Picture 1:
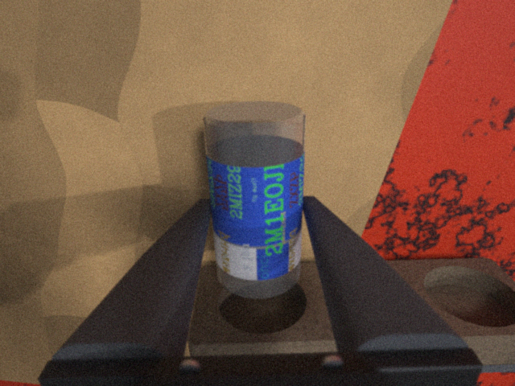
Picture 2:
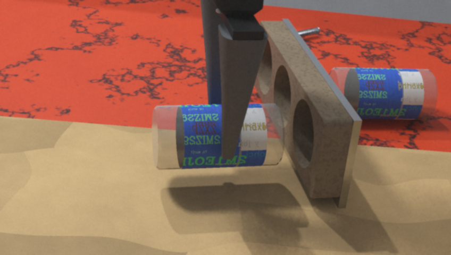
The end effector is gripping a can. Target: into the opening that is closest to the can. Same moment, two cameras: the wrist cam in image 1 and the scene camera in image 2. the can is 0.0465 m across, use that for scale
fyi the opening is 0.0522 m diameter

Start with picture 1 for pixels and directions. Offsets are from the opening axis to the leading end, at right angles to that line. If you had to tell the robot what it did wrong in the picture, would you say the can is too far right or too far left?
I'd say it's too far left.
